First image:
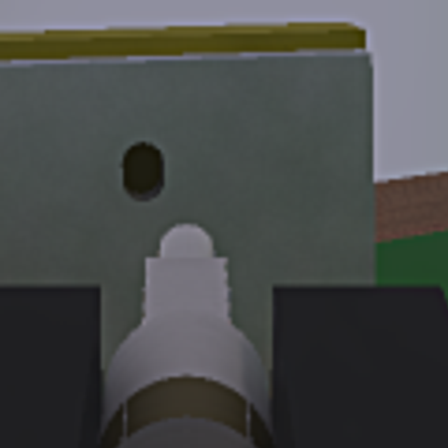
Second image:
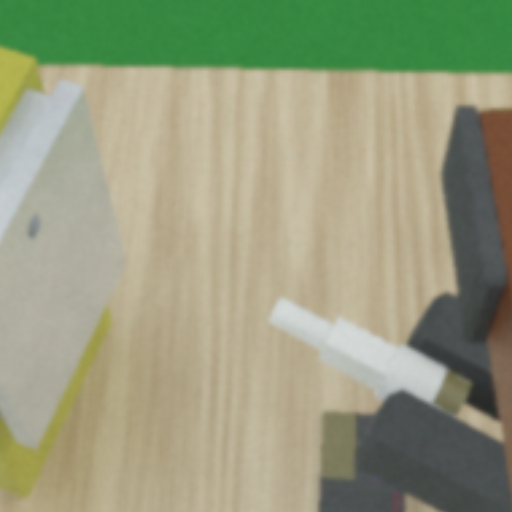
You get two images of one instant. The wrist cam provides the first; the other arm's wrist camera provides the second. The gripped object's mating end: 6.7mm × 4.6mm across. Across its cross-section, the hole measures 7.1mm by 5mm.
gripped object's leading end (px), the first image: [186, 260]
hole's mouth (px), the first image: [143, 172]
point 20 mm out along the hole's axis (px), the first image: [155, 204]
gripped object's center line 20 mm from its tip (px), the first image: [186, 365]
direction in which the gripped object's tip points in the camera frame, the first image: [0.00, -0.21, 0.98]
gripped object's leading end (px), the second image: [275, 309]
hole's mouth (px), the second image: [34, 227]
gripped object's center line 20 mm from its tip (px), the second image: [365, 358]
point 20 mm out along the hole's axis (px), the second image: [121, 258]
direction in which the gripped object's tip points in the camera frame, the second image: [-0.88, -0.45, 0.14]
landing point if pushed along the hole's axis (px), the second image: [33, 223]
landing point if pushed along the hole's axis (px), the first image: [143, 157]

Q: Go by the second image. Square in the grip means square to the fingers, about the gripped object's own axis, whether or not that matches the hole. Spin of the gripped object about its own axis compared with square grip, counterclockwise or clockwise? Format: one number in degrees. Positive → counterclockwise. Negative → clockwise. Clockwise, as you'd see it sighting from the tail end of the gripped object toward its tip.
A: 0

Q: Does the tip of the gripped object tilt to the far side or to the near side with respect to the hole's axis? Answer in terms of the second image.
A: near side

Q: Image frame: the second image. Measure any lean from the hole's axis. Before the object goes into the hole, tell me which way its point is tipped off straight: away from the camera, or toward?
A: Toward

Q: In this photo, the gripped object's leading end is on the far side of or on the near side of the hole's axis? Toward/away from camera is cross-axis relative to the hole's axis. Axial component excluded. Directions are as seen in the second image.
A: near side

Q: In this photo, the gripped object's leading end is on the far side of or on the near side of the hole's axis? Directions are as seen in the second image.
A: near side

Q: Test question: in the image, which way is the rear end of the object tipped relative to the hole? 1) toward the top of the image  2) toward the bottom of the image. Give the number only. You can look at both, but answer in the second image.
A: 2

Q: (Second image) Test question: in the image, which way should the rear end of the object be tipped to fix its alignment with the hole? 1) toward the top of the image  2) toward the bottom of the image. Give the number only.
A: 1
